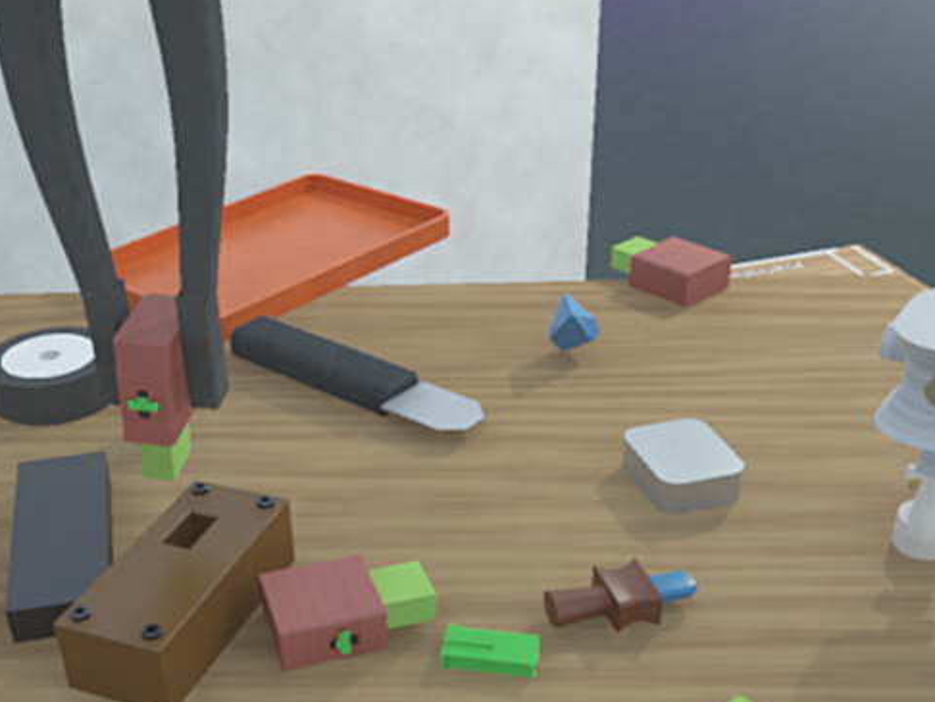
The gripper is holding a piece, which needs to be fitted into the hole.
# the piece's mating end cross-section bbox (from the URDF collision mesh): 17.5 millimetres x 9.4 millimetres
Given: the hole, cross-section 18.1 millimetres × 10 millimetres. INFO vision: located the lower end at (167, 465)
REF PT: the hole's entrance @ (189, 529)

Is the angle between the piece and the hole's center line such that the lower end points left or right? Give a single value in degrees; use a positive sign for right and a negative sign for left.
-4.0

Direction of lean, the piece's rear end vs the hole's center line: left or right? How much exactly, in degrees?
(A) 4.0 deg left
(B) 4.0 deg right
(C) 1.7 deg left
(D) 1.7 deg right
B

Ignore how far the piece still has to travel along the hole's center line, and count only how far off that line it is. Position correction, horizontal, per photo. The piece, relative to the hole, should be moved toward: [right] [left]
Right

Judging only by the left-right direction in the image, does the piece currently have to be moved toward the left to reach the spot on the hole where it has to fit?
No

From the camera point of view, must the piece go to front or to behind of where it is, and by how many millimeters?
To front, 5.5 mm

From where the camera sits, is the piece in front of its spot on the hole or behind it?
behind

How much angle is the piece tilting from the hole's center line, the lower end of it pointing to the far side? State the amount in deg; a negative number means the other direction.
+2.4

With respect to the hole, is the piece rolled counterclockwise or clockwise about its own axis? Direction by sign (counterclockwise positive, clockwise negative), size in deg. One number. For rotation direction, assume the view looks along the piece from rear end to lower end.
+14.0

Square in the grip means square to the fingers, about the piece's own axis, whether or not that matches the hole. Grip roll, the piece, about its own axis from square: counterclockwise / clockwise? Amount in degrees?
0.0 deg

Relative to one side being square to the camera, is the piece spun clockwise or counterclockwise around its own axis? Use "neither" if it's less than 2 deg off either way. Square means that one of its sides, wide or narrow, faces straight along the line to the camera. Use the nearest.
Clockwise
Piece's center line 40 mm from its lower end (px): (158, 346)
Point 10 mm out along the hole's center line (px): (185, 501)
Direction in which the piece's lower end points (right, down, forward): [-0.03, 0.80, 0.60]
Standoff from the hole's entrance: 20.3 mm
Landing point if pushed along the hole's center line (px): (176, 521)
